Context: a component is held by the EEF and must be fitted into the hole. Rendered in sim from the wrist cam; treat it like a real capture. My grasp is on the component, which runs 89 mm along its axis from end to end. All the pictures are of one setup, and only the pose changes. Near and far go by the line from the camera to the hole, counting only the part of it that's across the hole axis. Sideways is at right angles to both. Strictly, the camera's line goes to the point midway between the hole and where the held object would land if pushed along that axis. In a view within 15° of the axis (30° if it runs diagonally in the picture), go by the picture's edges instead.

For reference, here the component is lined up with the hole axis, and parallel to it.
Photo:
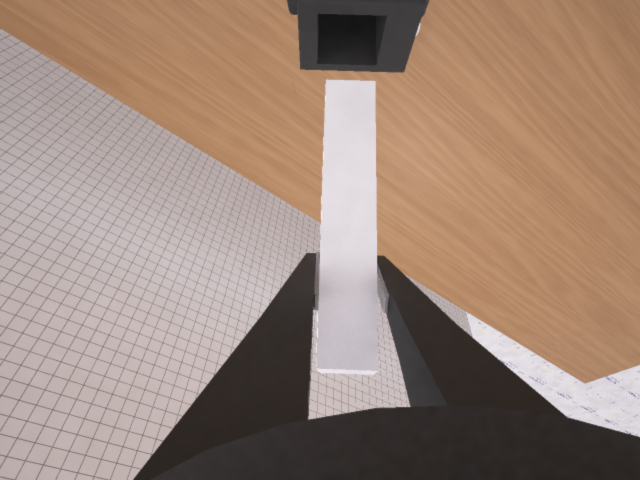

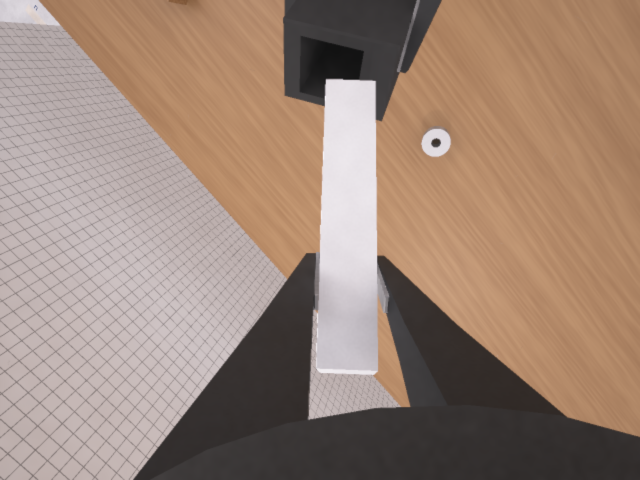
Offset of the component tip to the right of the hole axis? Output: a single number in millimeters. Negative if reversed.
9.2

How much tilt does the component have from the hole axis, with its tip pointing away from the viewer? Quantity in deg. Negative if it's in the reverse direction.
-11

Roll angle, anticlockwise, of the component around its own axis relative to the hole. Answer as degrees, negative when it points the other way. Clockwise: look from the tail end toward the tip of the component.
0

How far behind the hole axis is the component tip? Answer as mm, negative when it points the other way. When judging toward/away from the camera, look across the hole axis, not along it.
-6.0

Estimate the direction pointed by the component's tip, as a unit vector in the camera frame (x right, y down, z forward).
[0.04, -0.96, 0.29]

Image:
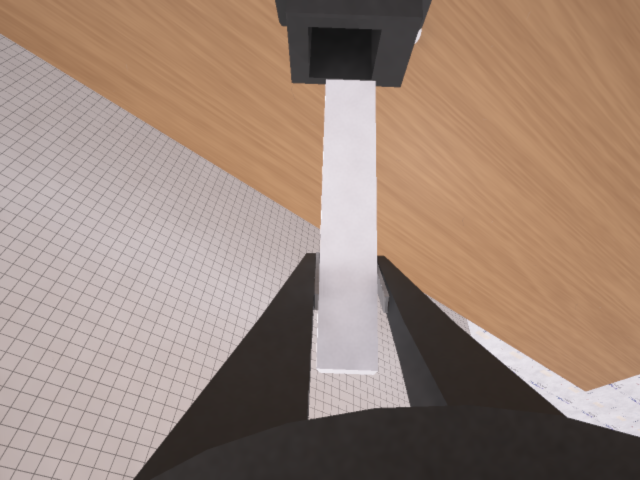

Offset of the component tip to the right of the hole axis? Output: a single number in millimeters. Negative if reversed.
2.4

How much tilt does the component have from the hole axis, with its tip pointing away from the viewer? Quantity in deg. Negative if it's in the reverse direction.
0

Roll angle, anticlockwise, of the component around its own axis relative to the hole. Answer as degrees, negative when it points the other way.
0

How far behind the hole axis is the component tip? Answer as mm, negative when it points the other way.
4.8

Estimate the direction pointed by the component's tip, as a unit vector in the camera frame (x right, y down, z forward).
[0.04, -0.96, 0.29]

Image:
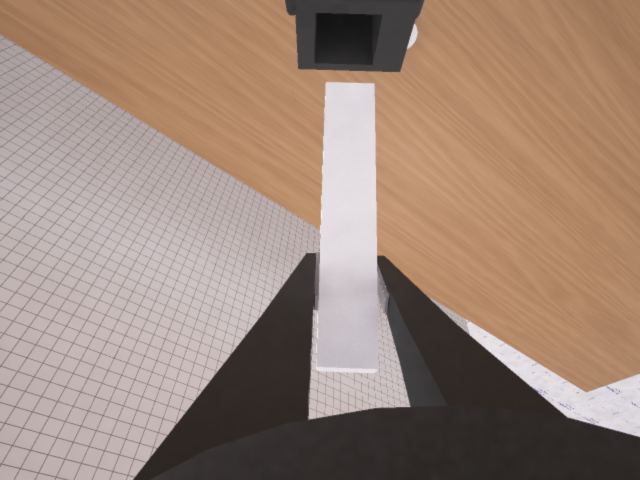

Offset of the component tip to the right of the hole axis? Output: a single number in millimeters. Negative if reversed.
1.0

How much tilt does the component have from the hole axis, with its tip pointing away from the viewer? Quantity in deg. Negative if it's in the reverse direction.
0

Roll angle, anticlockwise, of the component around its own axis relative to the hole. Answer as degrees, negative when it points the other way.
0

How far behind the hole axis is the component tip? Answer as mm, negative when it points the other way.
0.2

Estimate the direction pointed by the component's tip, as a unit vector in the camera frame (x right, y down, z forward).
[0.04, -0.95, 0.31]

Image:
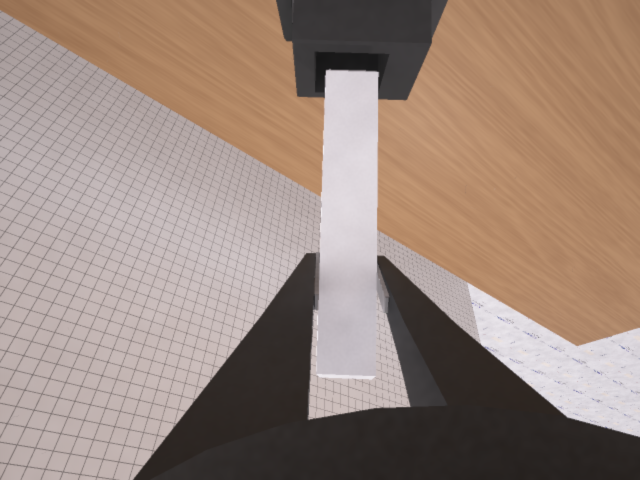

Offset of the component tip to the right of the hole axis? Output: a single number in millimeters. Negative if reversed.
0.4

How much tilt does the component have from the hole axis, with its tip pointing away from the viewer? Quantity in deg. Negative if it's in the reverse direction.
0

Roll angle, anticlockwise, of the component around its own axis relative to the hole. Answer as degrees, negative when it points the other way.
0

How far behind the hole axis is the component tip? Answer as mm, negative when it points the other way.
-3.1

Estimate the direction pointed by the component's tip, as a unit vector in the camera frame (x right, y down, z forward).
[0.03, -0.99, 0.17]

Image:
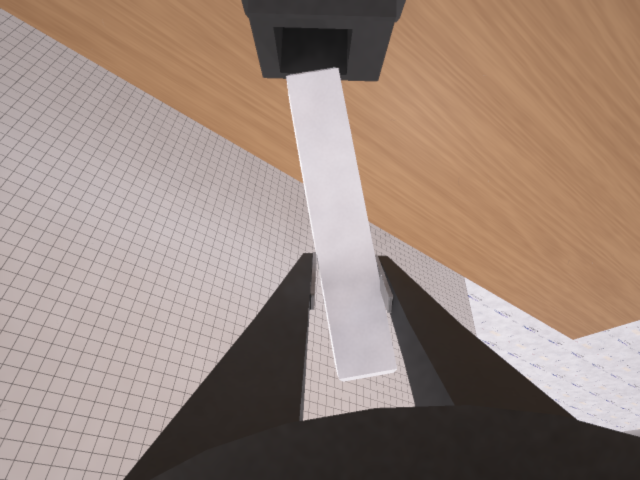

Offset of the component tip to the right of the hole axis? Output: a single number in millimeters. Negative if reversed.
0.0

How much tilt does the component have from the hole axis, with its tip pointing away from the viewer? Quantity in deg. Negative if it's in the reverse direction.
0

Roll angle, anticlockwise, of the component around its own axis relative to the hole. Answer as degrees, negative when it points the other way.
0

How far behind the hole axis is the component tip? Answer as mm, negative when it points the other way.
2.9

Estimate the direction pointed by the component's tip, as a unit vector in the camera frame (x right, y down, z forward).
[-0.17, -0.97, 0.14]

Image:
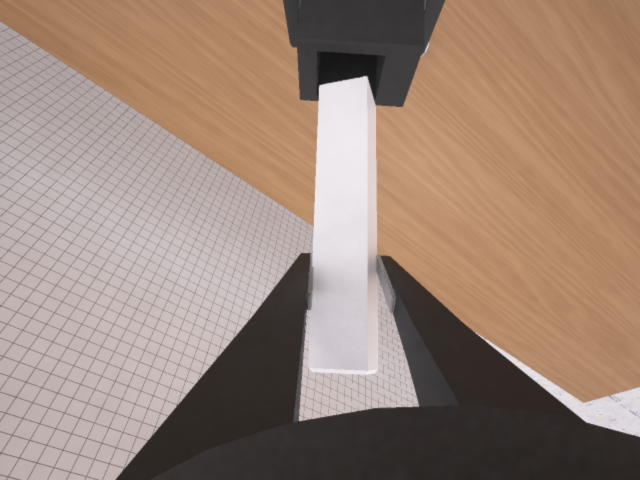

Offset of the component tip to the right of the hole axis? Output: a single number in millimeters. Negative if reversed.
0.5

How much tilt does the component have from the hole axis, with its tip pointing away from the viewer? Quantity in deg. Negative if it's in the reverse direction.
0

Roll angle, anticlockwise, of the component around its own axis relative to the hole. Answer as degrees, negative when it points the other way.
18

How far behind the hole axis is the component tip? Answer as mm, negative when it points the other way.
-4.3

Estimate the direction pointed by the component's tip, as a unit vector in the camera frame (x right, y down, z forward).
[0.04, -0.96, 0.29]

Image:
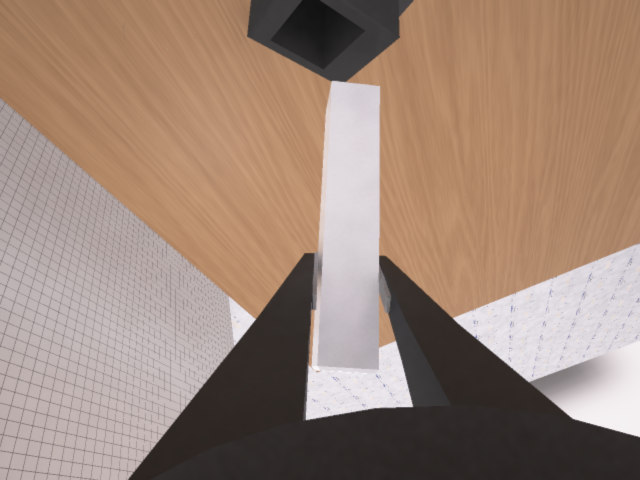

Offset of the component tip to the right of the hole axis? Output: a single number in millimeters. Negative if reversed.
12.2

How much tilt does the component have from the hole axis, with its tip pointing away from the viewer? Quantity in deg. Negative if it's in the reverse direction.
2

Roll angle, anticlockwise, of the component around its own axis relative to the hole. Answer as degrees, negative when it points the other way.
30

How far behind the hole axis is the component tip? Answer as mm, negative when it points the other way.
9.9

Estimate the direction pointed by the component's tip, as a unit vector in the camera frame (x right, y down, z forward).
[0.06, -0.95, 0.32]
